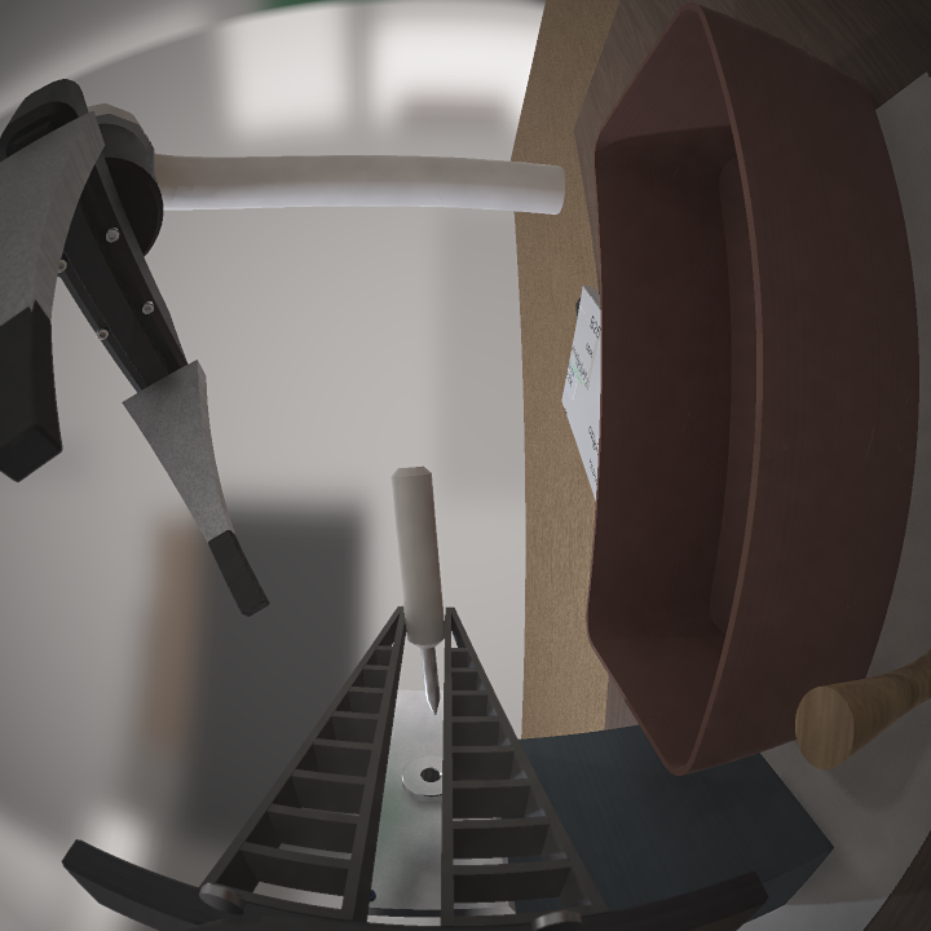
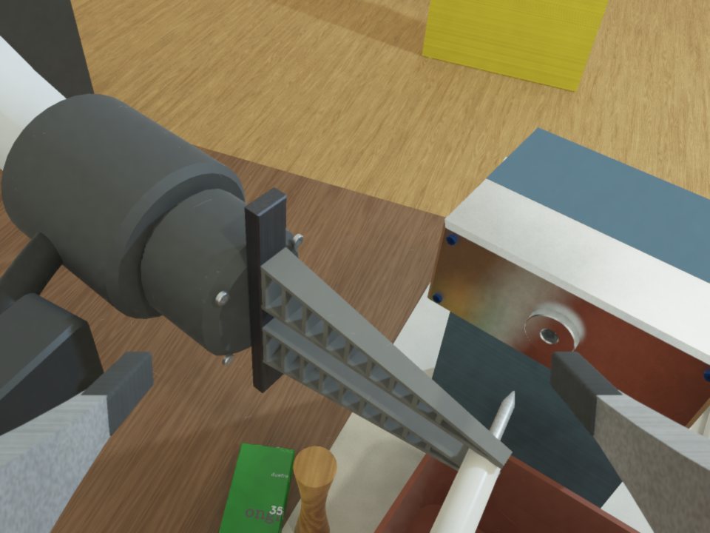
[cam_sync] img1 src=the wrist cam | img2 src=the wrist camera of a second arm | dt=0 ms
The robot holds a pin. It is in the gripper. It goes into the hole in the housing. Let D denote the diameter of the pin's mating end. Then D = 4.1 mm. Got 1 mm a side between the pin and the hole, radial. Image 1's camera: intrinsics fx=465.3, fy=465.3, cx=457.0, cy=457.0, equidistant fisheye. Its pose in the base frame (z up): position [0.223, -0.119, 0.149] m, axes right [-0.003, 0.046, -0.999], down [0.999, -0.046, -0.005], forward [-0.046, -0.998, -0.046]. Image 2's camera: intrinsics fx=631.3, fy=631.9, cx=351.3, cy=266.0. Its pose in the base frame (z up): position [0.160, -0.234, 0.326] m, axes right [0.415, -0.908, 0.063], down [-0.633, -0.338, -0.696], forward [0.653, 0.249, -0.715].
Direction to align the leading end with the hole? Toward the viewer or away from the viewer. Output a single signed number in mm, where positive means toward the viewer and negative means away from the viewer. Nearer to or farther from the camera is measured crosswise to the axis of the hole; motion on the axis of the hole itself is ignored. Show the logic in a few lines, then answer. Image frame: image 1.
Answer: Image 1: leading end at (435, 714), hole at (431, 774)
Image 2: leading end at (513, 391), hole at (549, 336)
Let g be the gap along the axis, d the offset away from image 1's camera, and s the offset to the right in image 1
s ≈ 1.7 mm
In image 1 it looks 18.6 mm out along the axis: 0.66 g + 0.75 d - 0.01 s = 18.6
In image 2 it looks 0.6 mm across the axis (right is positive): 0.99 d + 0.12 s = 0.6
Solving: g = 27.8 mm, d = 0.4 mm
Final answer: +0.4
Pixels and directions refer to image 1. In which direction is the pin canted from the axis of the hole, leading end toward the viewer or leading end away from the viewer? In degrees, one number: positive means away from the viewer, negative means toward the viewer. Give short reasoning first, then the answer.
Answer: Leading end at (435, 714)
50 mm back along its center line: (418, 554)
If it were straight, that would be at (433, 562)
The difference has a component of 10.4 px away from the viewer
At about 1.47 px/mm, that's 10.4 / 1.47 = 7.1 mm
Its back end leans asin(7.1 / 50) = 8° that way, so its leading end points toward the viewer
Final answer: -8
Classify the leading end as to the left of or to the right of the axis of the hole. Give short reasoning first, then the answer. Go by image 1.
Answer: Leading end at (435, 714), hole at (431, 774)
Gap along the axis ≈ 27.8 mm
Pushed straight in, it lands at (436, 773)
Its miss has a component of 5.4 px to the right
Scale that way ≈ 3.08 px/mm
Offset = 5.4 / 3.08 = 1.8 mm
Final answer: right
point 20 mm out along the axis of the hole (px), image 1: (429, 733)
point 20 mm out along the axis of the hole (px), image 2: (524, 372)
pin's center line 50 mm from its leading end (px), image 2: (460, 514)
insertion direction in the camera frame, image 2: [0.60, -0.55, 0.58]
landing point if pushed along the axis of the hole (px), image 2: (548, 340)
